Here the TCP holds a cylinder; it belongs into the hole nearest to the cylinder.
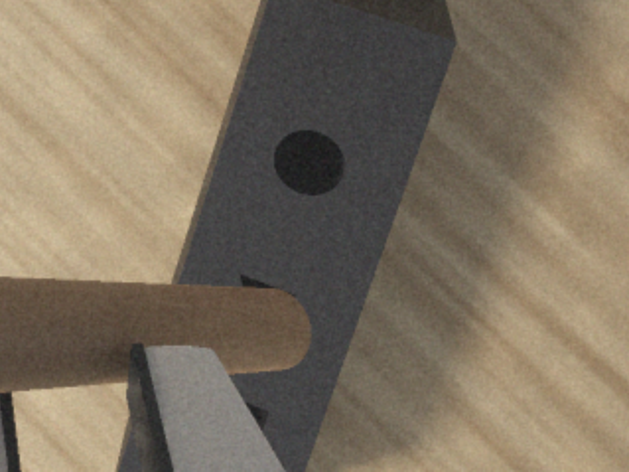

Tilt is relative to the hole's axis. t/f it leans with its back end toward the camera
true
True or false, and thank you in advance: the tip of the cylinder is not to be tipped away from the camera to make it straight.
True
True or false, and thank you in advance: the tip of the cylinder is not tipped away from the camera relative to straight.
False
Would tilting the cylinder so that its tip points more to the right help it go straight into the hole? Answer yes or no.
no
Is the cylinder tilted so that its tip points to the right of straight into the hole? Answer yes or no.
yes
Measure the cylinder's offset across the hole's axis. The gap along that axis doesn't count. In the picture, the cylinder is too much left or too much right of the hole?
Too much left
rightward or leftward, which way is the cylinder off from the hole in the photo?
leftward
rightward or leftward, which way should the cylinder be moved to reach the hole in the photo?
rightward
